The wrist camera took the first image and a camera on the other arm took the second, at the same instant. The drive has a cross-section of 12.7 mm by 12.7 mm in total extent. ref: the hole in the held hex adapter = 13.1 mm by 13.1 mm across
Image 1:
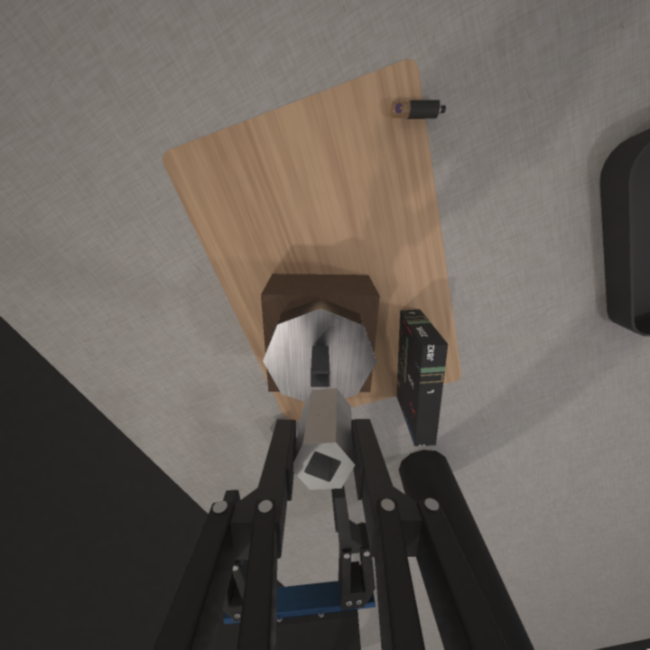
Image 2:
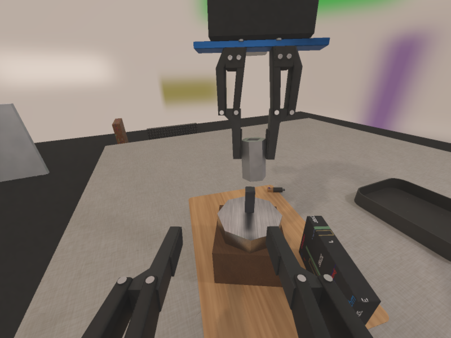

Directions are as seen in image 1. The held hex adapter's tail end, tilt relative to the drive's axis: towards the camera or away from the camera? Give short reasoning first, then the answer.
Leading end at (326, 407)
30 mm back along its center line: (324, 441)
If it were straight, that would be at (327, 447)
The difference has a component of 5.8 px towards the camera
At about 1.47 px/mm, that's 5.8 / 1.47 = 3.9 mm
Its tail end leans asin(3.9 / 30) = 7° that way, so its leading end points away from the camera
Answer: towards
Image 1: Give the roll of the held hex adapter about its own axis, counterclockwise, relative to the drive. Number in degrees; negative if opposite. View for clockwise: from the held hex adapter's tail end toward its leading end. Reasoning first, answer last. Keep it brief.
Across its leading end, its midline runs from (307, 399) to (345, 415)
Matched to the drive, that would run from (305, 406) to (347, 408)
So it's rolled about 23° clockwise
Answer: -23
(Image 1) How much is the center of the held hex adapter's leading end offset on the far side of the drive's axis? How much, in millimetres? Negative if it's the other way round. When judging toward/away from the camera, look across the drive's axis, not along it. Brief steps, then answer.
Image 1: leading end at (326, 407), drive at (320, 380)
Image 2: leading end at (254, 177), drive at (250, 188)
Let g be the gap along the axis, d the offset away from image 1's camera, and s the offset to the right in image 1
s ≈ 3.7 mm
In image 1 it looks 15.9 mm out along the axis: 0.58 g + 0.81 d - 0.01 s = 15.9
In image 2 it looks 14.1 mm out along the axis: 0.83 g - 0.55 d + 0.05 s = 14.1
Solving: g = 20.2 mm, d = 5.2 mm
Answer: +5.2
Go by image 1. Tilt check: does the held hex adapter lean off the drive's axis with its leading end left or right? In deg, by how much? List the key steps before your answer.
Leading end at (326, 407)
30 mm back along its center line: (324, 441)
If it were straight, that would be at (327, 447)
The difference has a component of 3.5 px left
At about 1.99 px/mm, that's 3.5 / 1.99 = 1.8 mm
Its tail end leans asin(1.8 / 30) = 3° that way, so its leading end points right
Answer: 3° right
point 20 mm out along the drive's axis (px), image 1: (320, 400)
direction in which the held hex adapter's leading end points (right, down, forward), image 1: [0.05, -0.30, 0.95]
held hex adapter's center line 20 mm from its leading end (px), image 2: (253, 161)
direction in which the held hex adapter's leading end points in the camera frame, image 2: [0.07, 0.94, 0.34]
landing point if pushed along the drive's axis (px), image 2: (253, 190)
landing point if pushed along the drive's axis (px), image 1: (326, 386)
